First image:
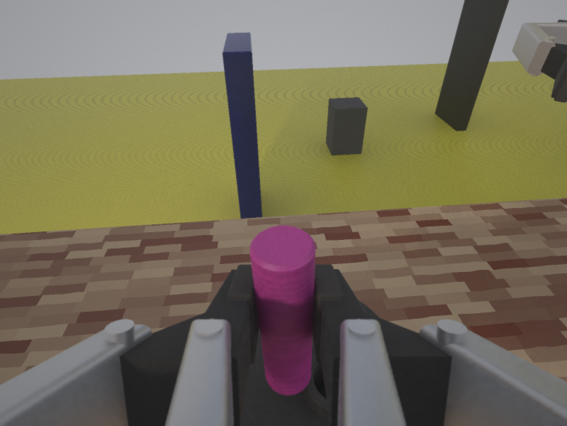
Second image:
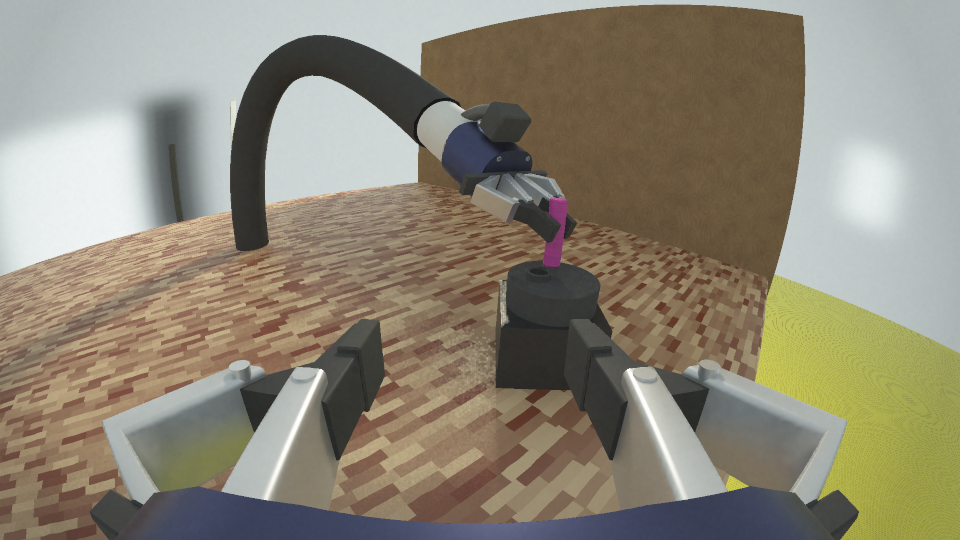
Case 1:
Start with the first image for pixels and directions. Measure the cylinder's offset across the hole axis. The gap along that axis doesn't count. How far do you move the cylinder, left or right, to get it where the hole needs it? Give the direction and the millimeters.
15 mm right
